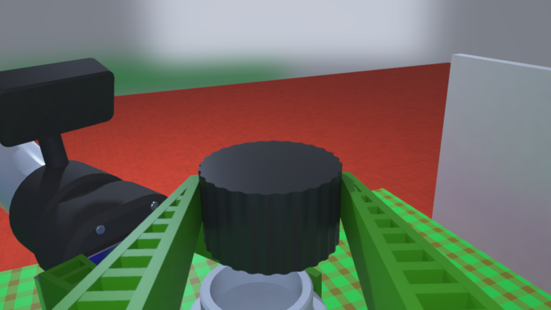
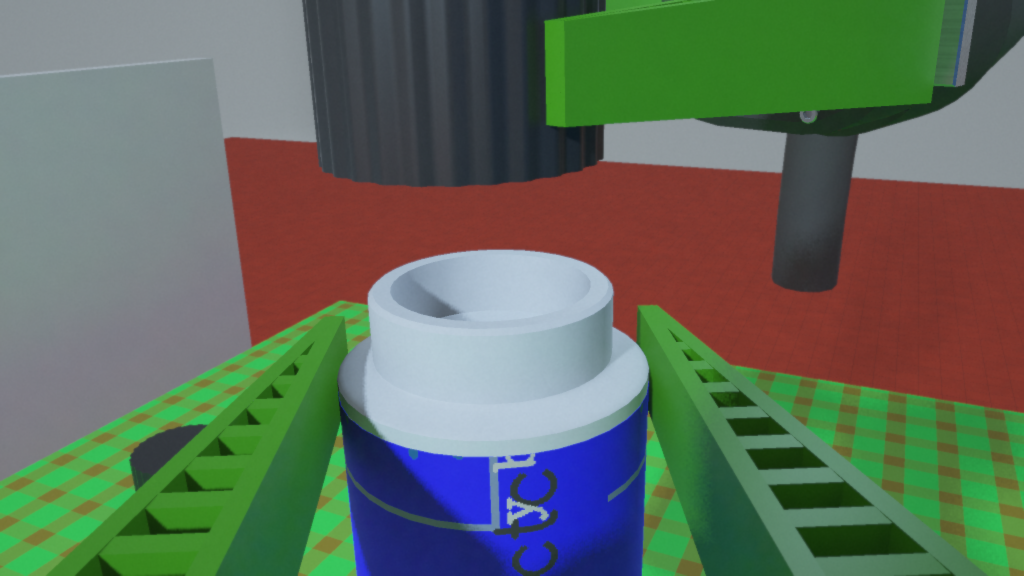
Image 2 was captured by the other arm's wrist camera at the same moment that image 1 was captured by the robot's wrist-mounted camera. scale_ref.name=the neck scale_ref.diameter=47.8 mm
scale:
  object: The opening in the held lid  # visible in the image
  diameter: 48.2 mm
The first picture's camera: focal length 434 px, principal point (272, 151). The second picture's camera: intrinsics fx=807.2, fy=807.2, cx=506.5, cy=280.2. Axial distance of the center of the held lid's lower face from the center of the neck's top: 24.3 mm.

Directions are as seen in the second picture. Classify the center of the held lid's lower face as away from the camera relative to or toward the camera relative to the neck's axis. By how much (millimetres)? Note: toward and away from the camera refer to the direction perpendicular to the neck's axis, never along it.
5.2 mm away
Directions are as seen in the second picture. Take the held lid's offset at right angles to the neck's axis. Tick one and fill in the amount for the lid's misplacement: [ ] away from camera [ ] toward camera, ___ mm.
Away from camera, 5.2 mm
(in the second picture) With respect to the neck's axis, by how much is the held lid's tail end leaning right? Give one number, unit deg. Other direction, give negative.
0
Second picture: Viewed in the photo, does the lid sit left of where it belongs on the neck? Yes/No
Yes
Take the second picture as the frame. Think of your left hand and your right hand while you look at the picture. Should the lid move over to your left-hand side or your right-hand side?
It should move over to the right-hand side.
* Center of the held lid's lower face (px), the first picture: (271, 234)
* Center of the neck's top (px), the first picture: (256, 285)
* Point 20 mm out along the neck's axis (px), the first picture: (255, 244)
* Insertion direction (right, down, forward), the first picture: [0.02, 0.94, 0.34]
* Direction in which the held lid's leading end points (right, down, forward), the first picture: [0.02, 0.94, 0.34]
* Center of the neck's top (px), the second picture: (490, 284)
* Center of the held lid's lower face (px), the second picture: (462, 156)
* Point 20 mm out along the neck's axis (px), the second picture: (487, 183)
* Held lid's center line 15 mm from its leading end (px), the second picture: (459, 76)
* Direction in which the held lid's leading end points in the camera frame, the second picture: [0.02, 0.94, 0.33]
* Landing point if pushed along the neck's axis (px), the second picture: (467, 276)
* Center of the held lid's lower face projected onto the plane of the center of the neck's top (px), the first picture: (272, 284)
